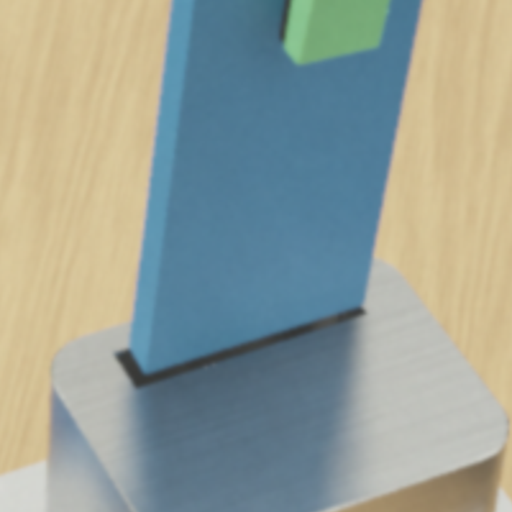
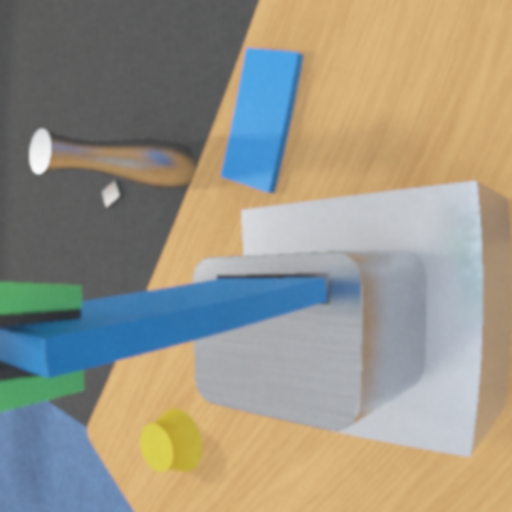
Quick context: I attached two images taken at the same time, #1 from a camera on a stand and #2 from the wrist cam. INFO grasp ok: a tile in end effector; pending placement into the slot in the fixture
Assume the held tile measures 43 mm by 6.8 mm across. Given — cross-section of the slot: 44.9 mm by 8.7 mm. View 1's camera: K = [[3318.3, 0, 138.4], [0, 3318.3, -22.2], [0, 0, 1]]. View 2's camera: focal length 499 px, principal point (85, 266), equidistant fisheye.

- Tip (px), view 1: (247, 325)
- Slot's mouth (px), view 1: (241, 333)
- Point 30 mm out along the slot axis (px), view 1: (252, 208)
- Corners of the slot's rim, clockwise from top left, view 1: (114, 353), (341, 281), (365, 313), (136, 387)
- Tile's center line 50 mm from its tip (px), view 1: (279, 124)
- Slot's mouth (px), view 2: (268, 288)
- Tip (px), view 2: (268, 289)
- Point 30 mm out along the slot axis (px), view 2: (203, 295)
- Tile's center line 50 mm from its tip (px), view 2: (147, 315)
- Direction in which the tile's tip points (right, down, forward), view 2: [0.84, -0.10, 0.54]
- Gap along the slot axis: 2 mm
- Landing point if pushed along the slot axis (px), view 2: (270, 288)
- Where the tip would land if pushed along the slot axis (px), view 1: (246, 331)

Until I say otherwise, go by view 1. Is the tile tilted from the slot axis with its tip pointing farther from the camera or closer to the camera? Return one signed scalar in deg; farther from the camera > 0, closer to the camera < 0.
+3

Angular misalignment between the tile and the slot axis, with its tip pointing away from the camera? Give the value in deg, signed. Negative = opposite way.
+3

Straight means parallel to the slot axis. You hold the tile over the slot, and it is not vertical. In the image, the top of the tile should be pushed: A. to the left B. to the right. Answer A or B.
A

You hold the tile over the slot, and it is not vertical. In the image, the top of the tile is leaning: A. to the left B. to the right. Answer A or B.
B

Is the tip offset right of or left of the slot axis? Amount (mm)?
Right, 1 mm

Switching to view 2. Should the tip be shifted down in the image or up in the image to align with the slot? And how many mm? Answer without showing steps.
0 mm
